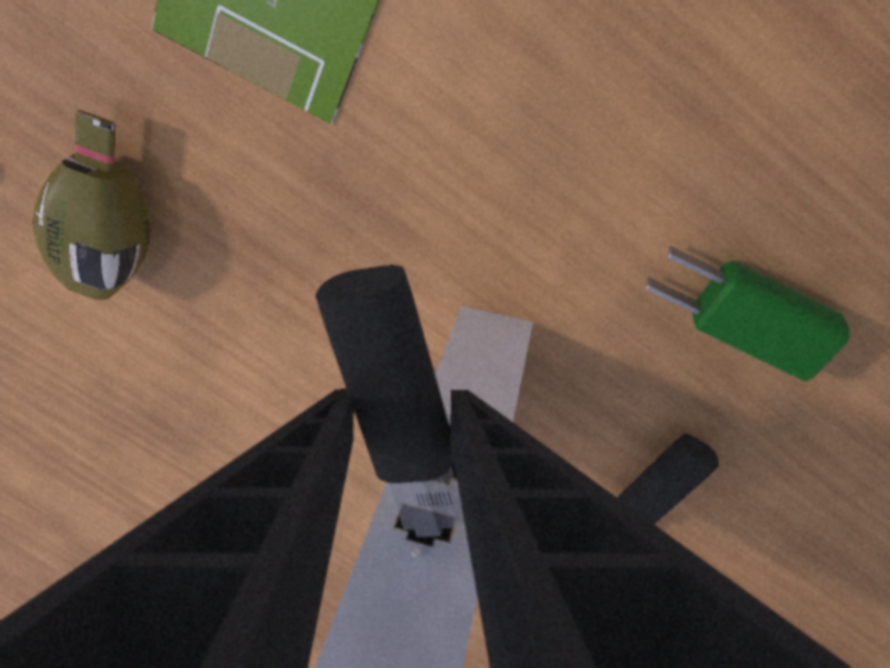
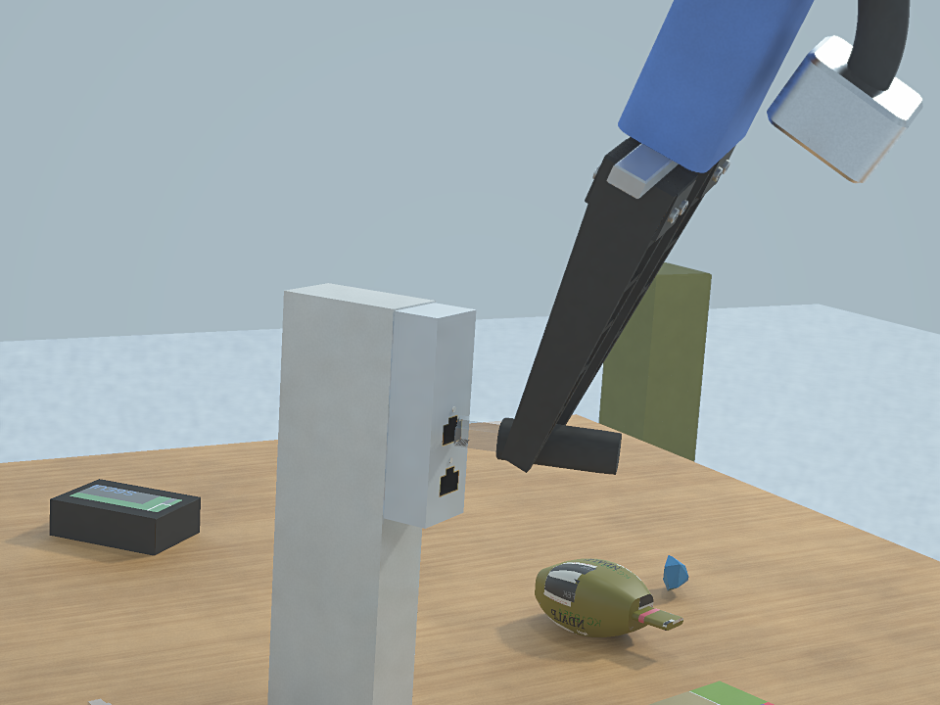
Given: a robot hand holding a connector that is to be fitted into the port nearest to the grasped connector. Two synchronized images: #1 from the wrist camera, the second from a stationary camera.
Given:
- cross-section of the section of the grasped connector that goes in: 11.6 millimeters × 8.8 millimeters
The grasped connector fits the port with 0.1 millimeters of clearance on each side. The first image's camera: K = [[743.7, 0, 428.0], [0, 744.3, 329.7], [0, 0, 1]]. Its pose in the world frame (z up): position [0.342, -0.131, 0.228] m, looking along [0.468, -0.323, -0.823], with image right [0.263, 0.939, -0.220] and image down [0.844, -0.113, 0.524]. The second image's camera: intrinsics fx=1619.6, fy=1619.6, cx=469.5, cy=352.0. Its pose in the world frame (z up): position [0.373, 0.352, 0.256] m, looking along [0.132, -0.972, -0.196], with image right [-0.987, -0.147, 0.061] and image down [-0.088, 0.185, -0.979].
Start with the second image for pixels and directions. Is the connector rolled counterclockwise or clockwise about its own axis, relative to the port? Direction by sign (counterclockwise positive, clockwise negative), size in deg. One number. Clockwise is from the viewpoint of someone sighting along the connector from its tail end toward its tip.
2

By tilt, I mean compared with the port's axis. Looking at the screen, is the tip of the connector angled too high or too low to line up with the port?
Too low

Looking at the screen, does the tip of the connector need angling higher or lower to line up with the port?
Higher

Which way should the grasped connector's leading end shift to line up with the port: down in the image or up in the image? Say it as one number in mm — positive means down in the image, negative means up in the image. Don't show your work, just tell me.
0

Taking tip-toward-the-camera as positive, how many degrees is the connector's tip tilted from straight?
22 degrees

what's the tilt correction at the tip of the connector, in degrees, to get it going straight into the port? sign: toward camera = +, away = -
-22°

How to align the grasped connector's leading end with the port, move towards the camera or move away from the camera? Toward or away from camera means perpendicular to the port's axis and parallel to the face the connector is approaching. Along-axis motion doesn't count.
away

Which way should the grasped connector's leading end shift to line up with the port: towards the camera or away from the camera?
away

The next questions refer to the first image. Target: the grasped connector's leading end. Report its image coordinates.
(433, 518)

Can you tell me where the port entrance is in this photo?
(425, 522)

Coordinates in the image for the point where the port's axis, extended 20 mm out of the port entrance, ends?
(437, 455)

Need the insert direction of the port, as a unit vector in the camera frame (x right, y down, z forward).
[-0.13, 0.82, 0.56]

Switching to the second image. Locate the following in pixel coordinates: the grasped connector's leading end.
(457, 432)

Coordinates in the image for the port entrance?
(452, 432)

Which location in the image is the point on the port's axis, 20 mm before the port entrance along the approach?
(501, 443)

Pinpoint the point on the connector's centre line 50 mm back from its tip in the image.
(601, 451)

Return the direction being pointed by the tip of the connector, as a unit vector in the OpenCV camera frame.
[-0.98, -0.12, 0.14]

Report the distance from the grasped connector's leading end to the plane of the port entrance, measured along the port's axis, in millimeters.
3 mm

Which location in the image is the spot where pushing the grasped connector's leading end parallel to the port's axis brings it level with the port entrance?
(449, 430)

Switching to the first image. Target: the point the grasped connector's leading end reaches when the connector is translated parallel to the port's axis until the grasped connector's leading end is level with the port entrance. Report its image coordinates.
(431, 528)

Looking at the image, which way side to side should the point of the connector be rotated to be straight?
Left

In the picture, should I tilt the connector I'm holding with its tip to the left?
Yes

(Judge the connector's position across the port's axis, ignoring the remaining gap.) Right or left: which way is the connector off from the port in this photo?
It's off to the right.

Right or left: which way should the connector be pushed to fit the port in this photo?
It should be pushed to the left.
